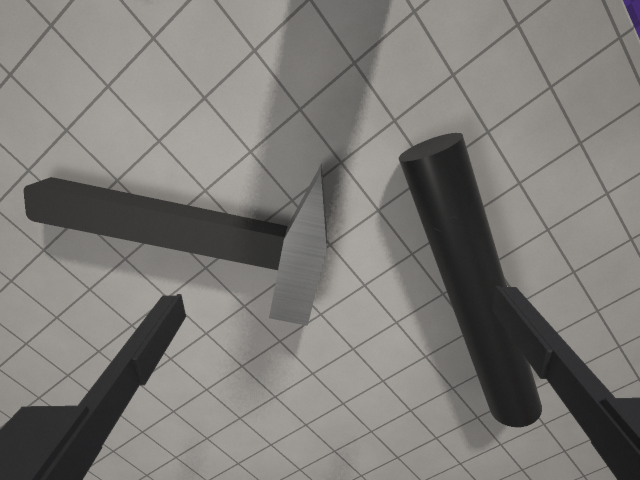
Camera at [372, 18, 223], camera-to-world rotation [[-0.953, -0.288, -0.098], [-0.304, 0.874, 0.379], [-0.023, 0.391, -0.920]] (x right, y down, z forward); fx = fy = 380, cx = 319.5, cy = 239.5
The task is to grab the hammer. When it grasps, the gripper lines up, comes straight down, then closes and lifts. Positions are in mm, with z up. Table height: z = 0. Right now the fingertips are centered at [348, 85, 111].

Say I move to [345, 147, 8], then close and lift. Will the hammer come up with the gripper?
Yes.

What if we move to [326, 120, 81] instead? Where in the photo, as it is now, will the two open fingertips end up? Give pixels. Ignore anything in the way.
[240, 343] and [472, 338]

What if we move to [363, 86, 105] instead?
[149, 287] and [445, 279]

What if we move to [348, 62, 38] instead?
[243, 189] and [455, 181]

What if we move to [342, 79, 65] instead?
[233, 241] and [469, 234]

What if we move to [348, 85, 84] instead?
[207, 269] and [466, 261]

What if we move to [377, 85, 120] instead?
[85, 294] and [418, 286]

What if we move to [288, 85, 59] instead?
[341, 279] and [562, 273]

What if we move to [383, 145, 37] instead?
[151, 301] and [334, 297]
